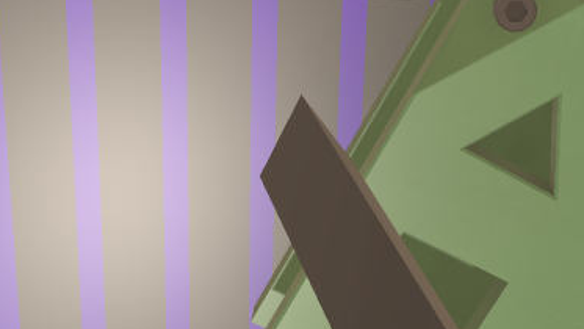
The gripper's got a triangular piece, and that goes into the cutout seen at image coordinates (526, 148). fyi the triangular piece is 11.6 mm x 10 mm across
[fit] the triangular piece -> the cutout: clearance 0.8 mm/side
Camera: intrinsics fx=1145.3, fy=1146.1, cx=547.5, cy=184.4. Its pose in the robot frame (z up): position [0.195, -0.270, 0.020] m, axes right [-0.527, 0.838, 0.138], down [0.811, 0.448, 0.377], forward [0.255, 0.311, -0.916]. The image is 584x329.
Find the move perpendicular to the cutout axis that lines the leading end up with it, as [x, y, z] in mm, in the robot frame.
[-10.6, 27.0, 0.0]
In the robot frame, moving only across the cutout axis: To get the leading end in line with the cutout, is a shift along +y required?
Yes
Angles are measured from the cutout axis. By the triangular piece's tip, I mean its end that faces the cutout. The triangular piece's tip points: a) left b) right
a
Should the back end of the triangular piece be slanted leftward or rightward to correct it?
It should be slanted leftward.
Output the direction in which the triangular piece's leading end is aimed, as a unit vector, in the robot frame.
[0.05, -0.30, -0.95]
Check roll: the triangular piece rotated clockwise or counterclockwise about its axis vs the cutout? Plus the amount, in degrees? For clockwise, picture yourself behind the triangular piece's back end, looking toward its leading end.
32 deg counterclockwise
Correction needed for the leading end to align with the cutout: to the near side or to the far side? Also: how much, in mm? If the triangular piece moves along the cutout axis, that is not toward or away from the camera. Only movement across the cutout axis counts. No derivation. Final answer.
7.0 mm to the far side
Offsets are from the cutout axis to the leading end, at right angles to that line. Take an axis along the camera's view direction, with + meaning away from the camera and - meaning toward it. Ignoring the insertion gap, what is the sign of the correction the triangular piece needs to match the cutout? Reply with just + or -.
+
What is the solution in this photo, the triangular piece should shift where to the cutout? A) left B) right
B
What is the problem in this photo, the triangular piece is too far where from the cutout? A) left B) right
A
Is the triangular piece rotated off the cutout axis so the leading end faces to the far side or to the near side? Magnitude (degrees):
8 deg to the near side
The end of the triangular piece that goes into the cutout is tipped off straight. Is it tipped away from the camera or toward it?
toward
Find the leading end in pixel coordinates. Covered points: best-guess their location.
[303, 142]
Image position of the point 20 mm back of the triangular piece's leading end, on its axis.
[348, 220]
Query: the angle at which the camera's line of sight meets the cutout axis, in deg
22
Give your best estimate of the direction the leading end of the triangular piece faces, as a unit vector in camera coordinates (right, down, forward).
[-0.41, -0.45, 0.79]
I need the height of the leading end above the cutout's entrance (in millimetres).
8.5
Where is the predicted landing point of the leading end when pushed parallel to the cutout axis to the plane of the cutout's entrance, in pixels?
[307, 119]
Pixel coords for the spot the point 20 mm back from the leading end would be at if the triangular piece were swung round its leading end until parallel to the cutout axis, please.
[293, 206]
